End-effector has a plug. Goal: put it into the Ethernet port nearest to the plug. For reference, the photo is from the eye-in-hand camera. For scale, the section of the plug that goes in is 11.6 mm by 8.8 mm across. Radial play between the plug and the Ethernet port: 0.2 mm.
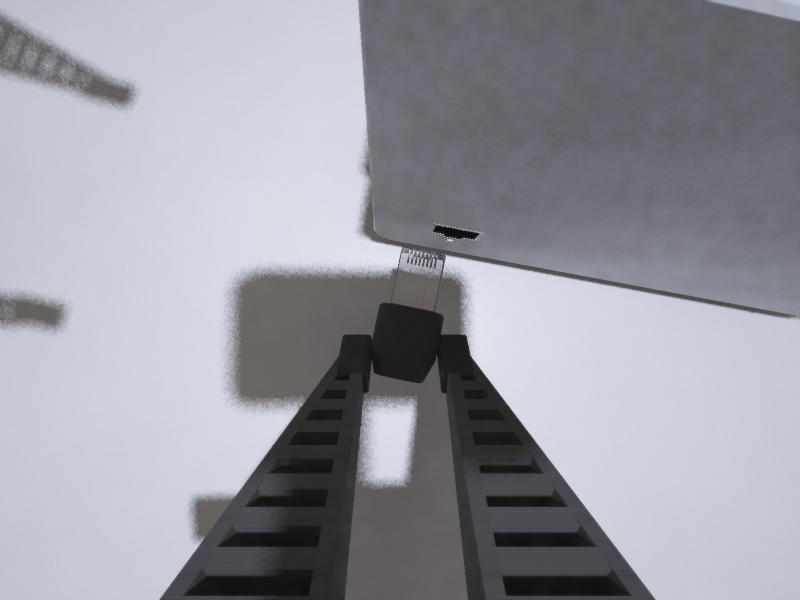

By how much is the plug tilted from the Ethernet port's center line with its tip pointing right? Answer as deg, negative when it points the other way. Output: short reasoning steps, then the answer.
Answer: Tip at [423, 253]
30 mm back along its center line: [400, 365]
If it were straight, that would be at [403, 366]
The difference has a component of 3.3 px left
At about 3.87 px/mm, that's 3.3 / 3.87 = 0.9 mm
Its rear end leans asin(0.9 / 30) = 2° that way, so its tip points right
Answer: 2
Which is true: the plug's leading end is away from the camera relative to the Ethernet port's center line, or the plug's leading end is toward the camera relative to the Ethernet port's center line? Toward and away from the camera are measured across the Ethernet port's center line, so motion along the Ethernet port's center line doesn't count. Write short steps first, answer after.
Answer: Tip at [423, 253], Ethernet port at [455, 232]
Gap along the axis ≈ 8.0 mm
Pushed straight in, it lands at [428, 225]
Its miss has a component of 3.4 px toward the camera
Scale that way ≈ 1.12 px/mm
Offset = 3.4 / 1.12 = 3.0 mm
Answer: Toward
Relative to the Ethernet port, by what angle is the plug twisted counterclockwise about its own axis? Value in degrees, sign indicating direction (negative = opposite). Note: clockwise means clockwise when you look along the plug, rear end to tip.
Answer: 3
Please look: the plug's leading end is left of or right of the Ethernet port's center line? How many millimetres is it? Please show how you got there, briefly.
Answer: Tip at [423, 253], Ethernet port at [455, 232]
Gap along the axis ≈ 8.0 mm
Pushed straight in, it lands at [428, 225]
Its miss has a component of 28.2 px left
Scale that way ≈ 3.7 px/mm
Offset = 28.2 / 3.7 = 7.6 mm
Answer: 7.6 mm left
